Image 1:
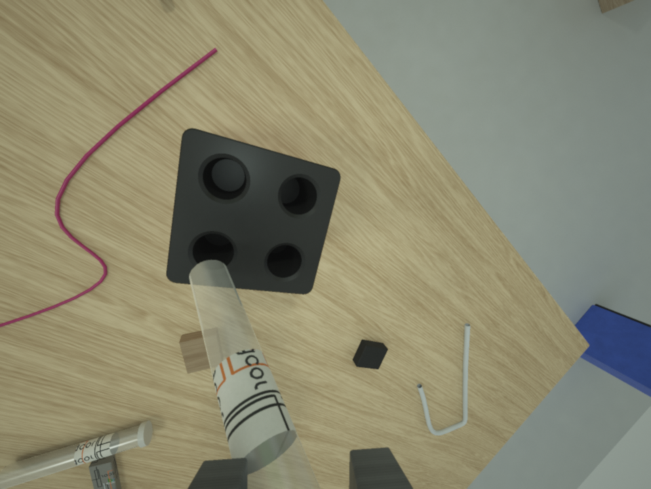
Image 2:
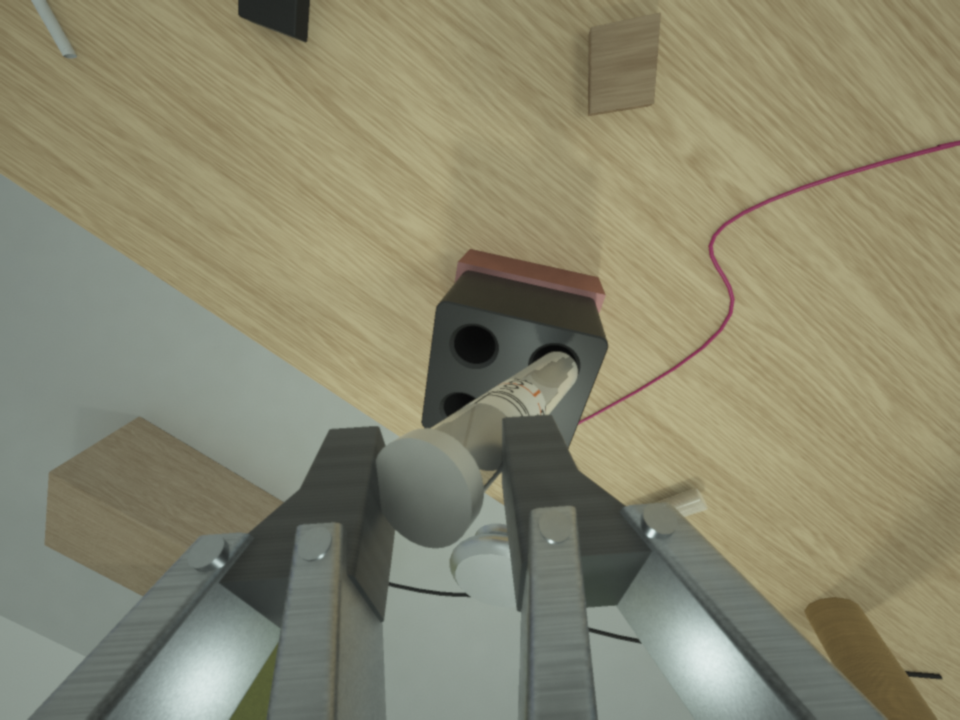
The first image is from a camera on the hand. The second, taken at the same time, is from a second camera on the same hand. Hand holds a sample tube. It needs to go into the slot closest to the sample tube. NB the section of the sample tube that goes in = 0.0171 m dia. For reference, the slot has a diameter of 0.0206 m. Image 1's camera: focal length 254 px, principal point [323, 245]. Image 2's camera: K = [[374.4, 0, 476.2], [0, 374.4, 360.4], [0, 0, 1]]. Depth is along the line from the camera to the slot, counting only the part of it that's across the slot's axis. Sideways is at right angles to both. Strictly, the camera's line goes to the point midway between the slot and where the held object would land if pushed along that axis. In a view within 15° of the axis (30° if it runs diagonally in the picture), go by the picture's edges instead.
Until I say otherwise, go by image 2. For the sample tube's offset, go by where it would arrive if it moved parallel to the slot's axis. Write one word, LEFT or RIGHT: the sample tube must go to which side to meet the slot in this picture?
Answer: LEFT
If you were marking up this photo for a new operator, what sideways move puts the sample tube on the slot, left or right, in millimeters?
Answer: Left, 1.7 mm
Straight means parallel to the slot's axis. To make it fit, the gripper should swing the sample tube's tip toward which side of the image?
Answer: Left
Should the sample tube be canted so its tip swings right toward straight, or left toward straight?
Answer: Left
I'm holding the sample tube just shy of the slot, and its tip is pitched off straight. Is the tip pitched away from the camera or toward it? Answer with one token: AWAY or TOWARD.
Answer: AWAY
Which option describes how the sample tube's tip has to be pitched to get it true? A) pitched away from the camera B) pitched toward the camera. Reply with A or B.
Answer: B
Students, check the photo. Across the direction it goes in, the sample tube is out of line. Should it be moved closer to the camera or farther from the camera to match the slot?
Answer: Farther
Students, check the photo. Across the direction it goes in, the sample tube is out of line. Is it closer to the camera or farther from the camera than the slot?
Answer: Closer
